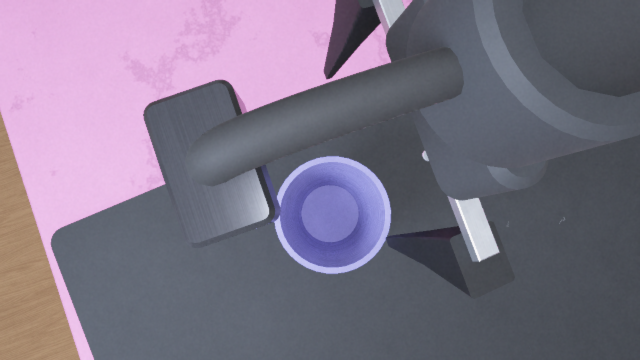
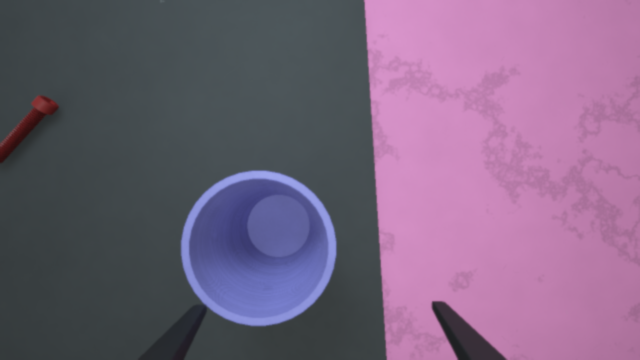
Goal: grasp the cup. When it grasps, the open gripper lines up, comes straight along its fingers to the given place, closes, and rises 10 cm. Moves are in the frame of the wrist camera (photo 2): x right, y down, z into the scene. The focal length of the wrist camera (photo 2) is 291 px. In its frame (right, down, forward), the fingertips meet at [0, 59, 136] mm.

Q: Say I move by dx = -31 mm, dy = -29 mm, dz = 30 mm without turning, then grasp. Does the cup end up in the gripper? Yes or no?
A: Yes

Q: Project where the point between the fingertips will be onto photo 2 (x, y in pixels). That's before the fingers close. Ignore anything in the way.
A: [264, 233]

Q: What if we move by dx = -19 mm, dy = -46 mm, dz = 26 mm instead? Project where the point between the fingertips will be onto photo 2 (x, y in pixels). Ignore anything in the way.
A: [285, 203]

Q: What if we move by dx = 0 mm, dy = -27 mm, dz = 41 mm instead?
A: [319, 232]

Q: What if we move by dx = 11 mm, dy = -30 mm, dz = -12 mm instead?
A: [345, 248]

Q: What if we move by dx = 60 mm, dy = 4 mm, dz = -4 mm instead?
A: [451, 320]
